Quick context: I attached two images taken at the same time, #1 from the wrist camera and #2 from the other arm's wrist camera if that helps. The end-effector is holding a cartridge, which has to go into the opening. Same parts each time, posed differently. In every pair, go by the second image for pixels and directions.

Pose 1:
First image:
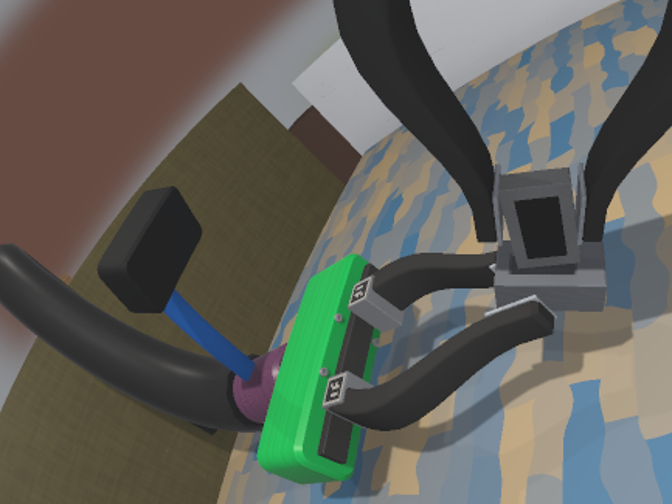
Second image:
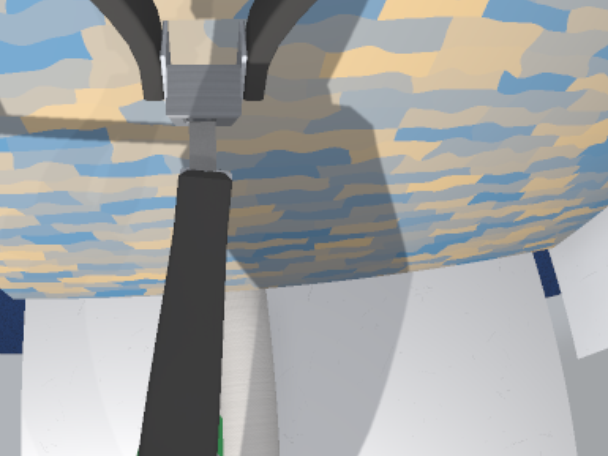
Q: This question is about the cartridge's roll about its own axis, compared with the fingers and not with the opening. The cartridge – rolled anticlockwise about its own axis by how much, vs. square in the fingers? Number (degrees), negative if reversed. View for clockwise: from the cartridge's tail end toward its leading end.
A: 0
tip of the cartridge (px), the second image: [203, 128]
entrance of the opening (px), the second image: [199, 121]

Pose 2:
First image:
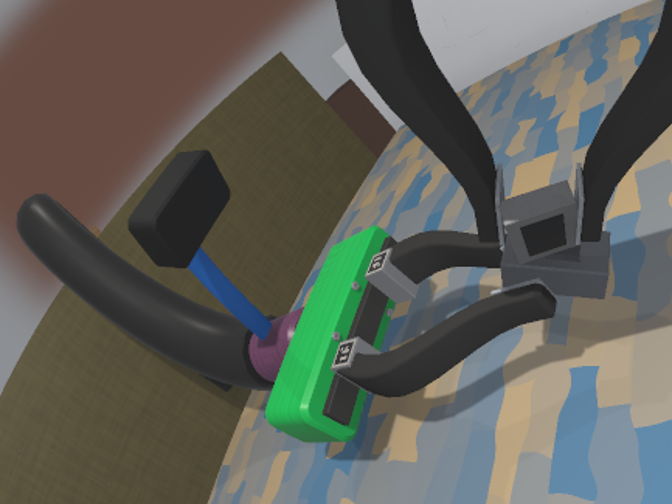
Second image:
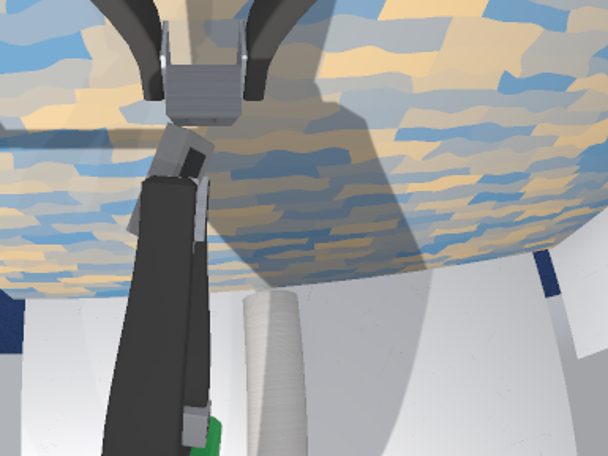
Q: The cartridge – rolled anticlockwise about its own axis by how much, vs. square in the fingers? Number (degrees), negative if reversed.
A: 17
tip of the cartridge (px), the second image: [192, 134]
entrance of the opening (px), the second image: [199, 121]

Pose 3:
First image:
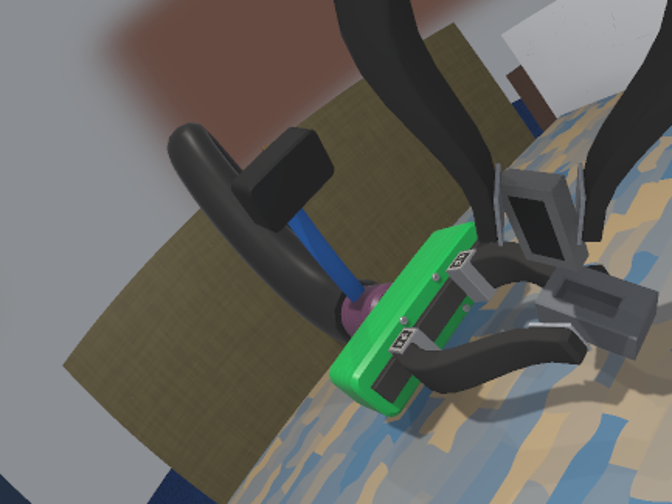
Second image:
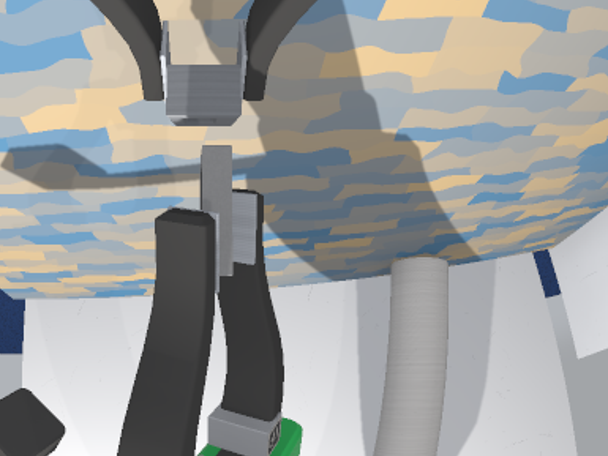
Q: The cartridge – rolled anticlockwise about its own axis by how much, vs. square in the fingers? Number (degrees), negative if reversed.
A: -31
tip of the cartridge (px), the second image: [214, 152]
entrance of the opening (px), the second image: [199, 121]

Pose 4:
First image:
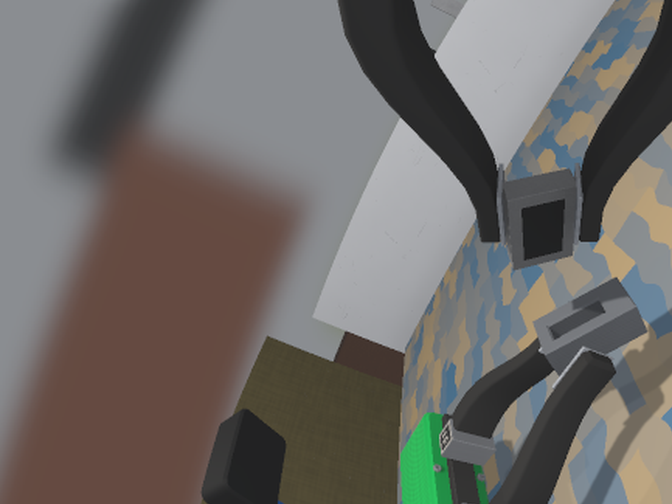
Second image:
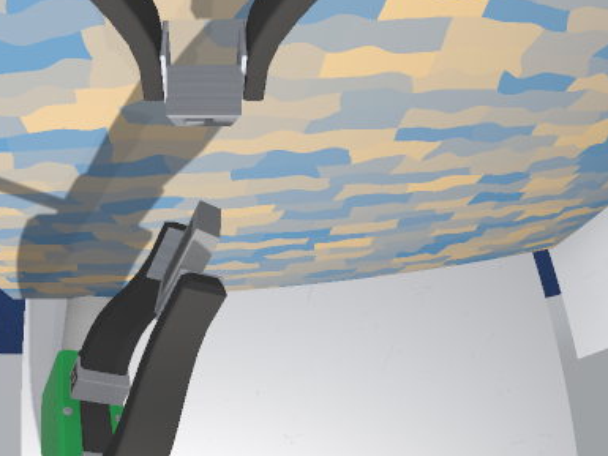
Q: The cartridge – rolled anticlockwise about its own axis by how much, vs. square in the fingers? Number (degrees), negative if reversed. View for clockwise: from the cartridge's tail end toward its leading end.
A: 17
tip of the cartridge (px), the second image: [209, 217]
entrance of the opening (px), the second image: [199, 121]

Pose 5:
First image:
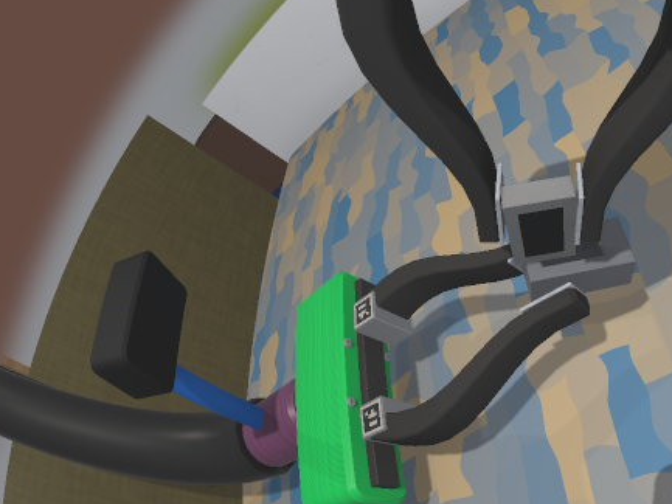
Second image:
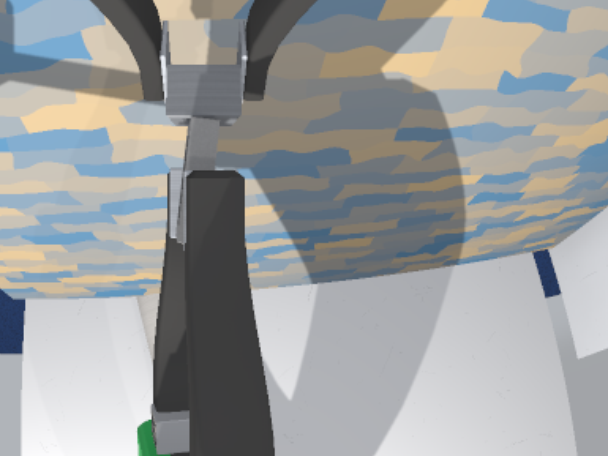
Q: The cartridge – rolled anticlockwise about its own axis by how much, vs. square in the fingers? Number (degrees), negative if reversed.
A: 9
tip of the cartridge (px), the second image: [202, 123]
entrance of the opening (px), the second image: [199, 121]
